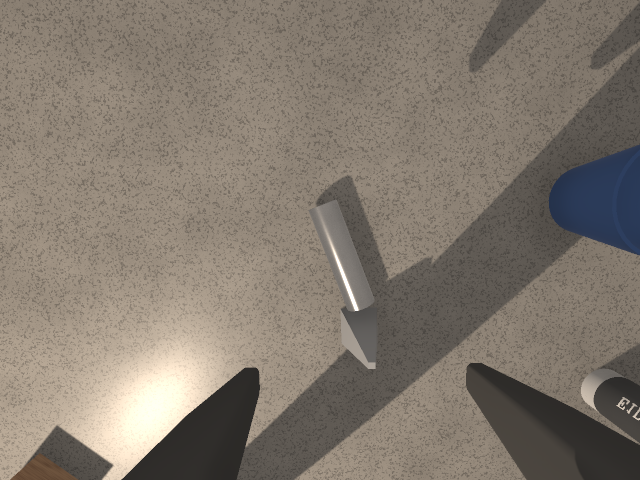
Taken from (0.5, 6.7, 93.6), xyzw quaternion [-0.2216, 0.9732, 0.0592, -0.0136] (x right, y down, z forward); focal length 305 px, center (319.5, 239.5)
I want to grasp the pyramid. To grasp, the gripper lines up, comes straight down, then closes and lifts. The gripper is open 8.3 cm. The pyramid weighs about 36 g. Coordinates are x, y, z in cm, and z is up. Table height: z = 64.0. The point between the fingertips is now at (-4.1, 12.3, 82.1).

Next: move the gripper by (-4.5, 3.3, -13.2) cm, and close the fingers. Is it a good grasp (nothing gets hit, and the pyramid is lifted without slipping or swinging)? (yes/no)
yes

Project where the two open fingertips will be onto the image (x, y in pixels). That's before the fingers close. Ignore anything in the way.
(322, 345) and (420, 343)

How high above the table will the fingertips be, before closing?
4.9 cm
